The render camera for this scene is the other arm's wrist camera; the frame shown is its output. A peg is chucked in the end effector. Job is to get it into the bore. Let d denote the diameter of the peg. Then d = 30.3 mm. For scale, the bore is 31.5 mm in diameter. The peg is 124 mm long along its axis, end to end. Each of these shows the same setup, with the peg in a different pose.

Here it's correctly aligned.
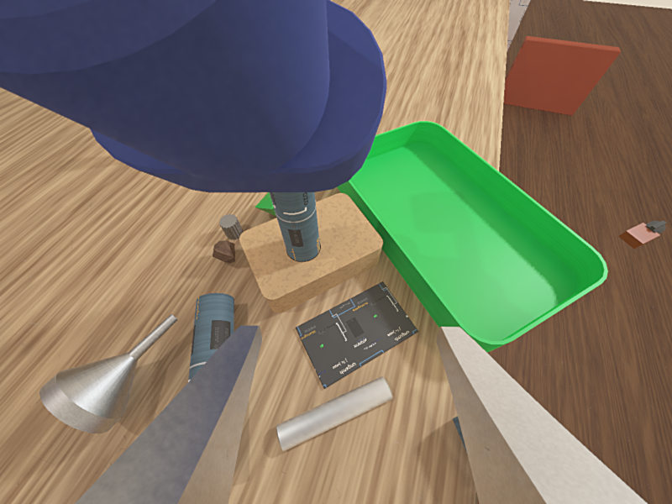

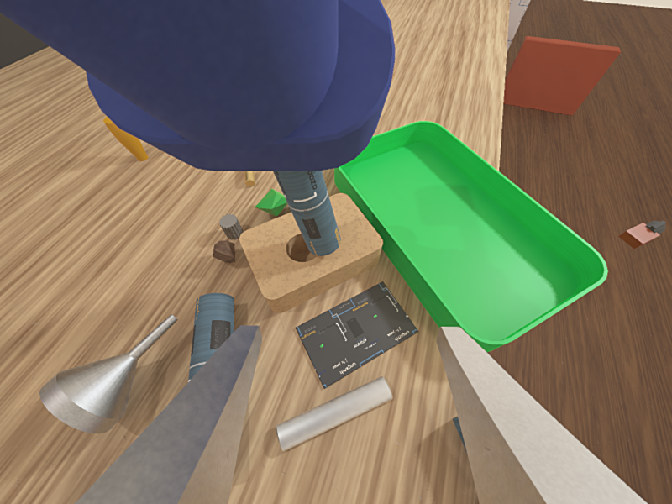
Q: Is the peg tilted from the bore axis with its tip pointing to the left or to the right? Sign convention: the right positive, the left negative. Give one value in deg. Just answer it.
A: 10
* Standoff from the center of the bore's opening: 7.4 mm

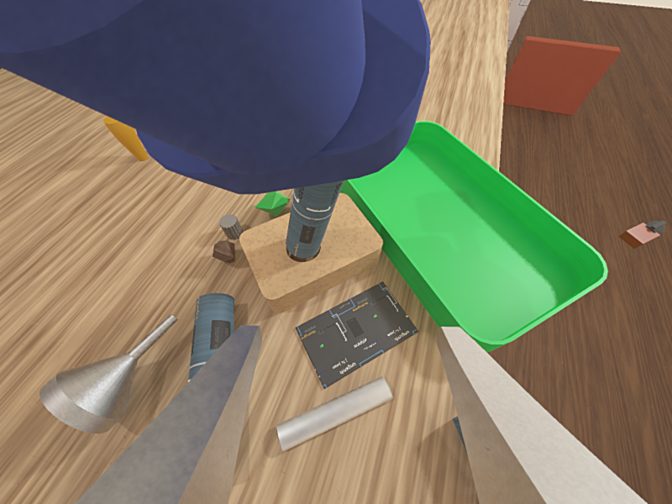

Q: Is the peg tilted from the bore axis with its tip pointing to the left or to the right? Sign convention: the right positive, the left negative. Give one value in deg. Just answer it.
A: -14

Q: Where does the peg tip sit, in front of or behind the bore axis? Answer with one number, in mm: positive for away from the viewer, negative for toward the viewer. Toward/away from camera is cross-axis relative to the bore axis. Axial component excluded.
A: 0.2
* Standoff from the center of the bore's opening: 5.7 mm

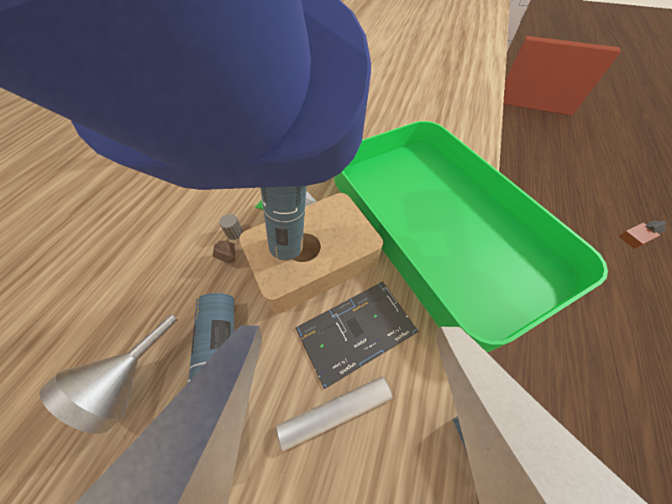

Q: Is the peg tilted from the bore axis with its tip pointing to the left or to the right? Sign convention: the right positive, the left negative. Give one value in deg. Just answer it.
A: -8

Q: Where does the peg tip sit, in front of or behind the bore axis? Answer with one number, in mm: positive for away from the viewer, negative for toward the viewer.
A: 4.8
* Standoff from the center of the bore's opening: 2.4 mm

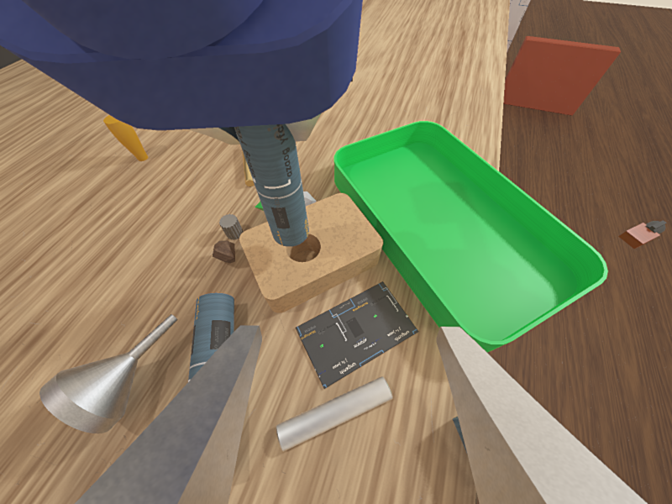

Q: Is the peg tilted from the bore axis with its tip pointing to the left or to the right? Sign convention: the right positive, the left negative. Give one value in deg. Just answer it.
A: 0
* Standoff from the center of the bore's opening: 24.2 mm

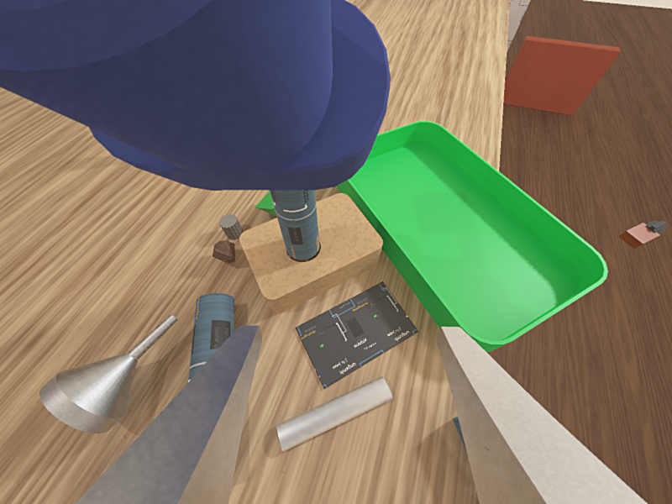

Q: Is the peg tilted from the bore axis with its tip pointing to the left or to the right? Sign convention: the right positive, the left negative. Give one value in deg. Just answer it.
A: -1

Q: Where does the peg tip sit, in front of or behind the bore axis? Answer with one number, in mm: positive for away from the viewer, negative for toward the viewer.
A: 0.4
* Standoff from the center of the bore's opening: 2.3 mm
